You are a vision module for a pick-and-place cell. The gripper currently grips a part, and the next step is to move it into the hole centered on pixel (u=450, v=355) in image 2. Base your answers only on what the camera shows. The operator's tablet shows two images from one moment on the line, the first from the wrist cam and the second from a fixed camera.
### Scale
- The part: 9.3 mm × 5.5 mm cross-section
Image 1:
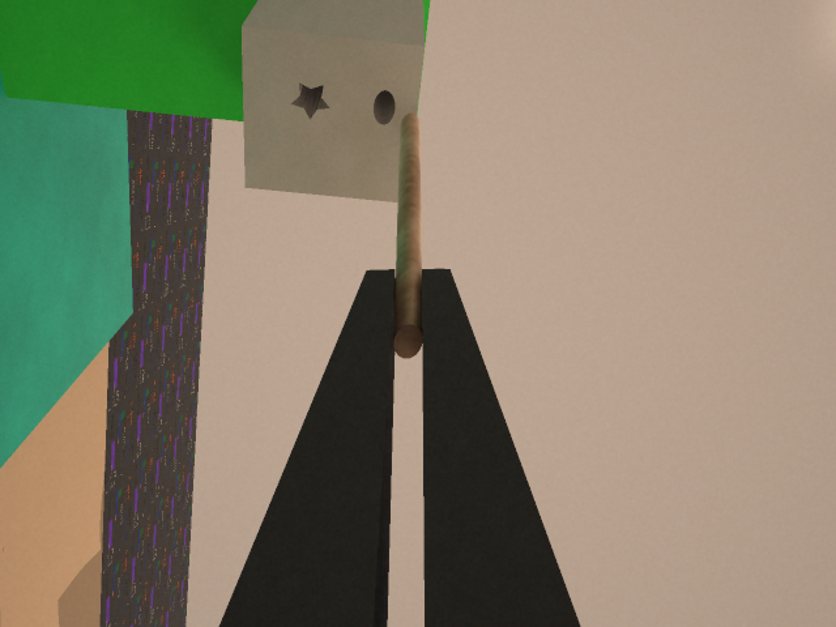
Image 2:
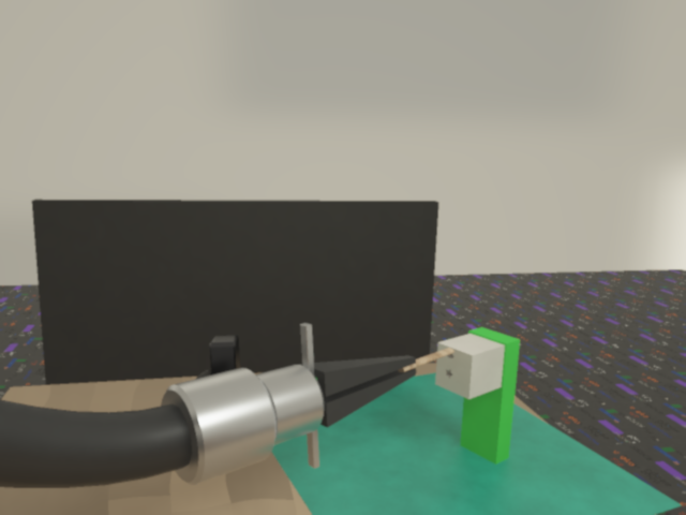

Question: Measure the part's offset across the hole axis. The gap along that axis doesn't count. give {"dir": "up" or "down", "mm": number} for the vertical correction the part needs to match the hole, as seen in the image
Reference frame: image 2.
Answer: {"dir": "down", "mm": 4.7}
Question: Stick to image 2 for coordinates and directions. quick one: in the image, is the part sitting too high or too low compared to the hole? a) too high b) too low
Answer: a
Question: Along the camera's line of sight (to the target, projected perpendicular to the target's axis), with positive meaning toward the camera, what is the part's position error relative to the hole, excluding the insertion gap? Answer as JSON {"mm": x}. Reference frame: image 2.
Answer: {"mm": 6.7}
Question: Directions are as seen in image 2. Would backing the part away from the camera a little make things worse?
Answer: No
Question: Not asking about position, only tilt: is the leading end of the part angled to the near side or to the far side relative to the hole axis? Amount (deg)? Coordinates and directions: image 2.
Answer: far side, 6 degrees
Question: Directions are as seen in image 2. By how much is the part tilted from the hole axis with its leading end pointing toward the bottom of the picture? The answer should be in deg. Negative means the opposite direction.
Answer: -2
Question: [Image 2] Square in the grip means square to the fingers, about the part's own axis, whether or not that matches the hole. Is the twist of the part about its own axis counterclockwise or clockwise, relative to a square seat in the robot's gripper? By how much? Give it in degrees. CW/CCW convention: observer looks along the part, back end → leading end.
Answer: clockwise, 8 degrees
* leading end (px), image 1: x=409, y=128
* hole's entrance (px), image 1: x=384, y=107
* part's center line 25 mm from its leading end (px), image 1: x=409, y=179
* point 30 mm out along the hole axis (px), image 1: x=380, y=153
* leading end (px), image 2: x=450, y=350
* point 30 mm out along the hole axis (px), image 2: x=430, y=361
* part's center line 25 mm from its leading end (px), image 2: x=436, y=355
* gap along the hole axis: 4.2 mm
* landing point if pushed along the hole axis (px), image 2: x=453, y=349
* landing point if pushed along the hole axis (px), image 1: x=410, y=122
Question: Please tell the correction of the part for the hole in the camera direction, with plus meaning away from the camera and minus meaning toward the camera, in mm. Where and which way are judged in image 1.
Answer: -3.8 mm
